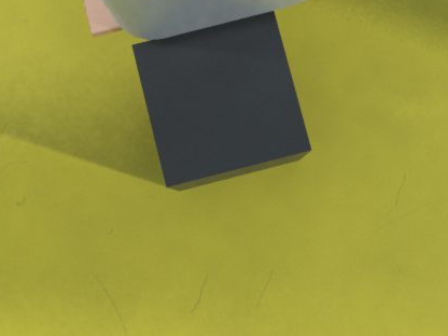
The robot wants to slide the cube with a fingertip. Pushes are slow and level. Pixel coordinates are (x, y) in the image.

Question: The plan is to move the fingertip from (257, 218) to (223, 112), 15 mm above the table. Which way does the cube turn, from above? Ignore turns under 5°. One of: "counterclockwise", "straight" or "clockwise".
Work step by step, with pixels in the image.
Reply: In the image, it goes mostly up.
The center of mass is at (222, 107). Projected to the push's height, it's at (223, 112).
The push's line passes through the center of mass.
Pushing up, through the center of mass, slides it with almost no turn.
Answer: straight
